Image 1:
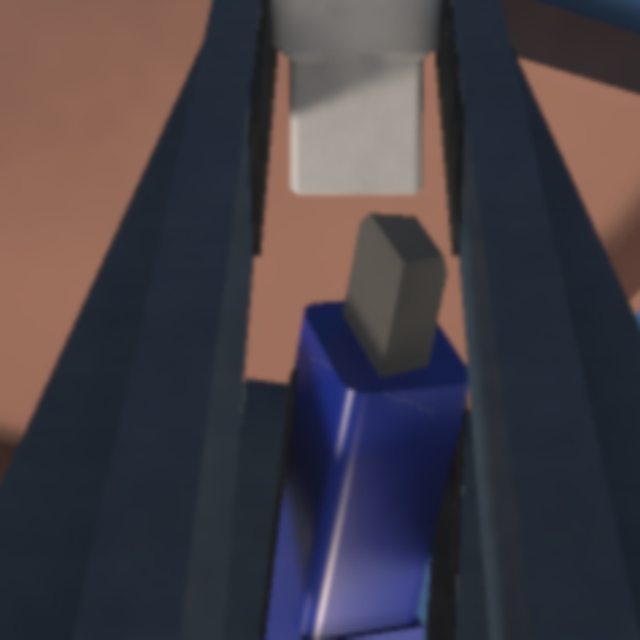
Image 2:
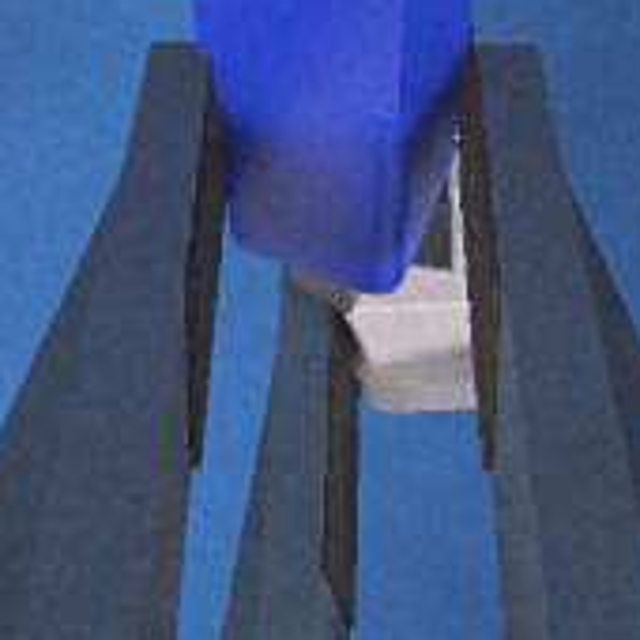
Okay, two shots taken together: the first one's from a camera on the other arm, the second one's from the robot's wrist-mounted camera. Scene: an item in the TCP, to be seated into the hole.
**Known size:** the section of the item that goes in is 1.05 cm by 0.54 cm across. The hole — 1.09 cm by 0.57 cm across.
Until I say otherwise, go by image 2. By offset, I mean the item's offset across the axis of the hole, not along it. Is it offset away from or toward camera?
Toward

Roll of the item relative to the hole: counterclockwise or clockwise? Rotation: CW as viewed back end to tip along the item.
Clockwise

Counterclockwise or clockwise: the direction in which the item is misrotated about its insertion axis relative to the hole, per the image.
clockwise

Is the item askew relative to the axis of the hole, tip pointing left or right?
Left

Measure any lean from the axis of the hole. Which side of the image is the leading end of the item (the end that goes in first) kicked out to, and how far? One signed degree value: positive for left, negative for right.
10°

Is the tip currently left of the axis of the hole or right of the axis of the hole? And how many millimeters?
Left, 7 mm

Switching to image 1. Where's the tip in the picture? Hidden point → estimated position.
(408, 236)

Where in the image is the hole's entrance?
(356, 154)

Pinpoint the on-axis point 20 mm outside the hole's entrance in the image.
(356, 335)

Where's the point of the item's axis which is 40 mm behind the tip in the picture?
(340, 567)

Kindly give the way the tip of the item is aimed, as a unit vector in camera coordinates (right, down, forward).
[0.16, -0.92, -0.36]

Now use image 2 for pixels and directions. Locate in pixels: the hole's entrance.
(415, 205)

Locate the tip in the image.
(343, 253)

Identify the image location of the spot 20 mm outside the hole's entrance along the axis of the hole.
(378, 102)

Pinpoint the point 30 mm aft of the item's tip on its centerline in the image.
(344, 67)

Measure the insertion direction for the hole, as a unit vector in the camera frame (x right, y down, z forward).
[0.17, 0.39, 0.90]

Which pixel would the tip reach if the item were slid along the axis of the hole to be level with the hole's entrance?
(355, 278)

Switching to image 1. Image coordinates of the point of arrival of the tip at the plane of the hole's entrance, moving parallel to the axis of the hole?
(408, 182)

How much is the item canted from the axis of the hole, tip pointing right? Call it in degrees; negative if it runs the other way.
+10

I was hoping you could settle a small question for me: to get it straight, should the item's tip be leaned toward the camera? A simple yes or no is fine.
No

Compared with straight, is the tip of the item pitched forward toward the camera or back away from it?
The tip is pitched forward toward the camera.
